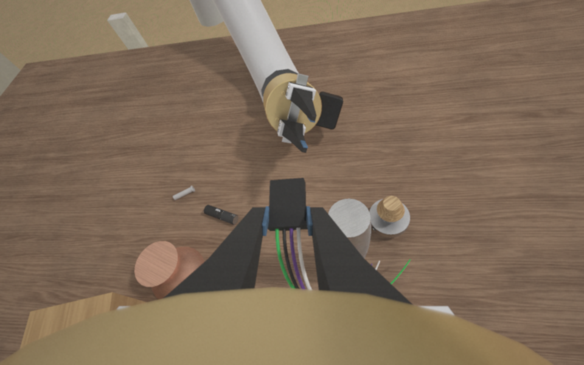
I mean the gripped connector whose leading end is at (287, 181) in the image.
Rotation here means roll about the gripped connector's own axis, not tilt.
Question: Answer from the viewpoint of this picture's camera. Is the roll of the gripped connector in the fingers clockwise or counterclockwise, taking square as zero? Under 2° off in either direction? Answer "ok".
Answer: counterclockwise
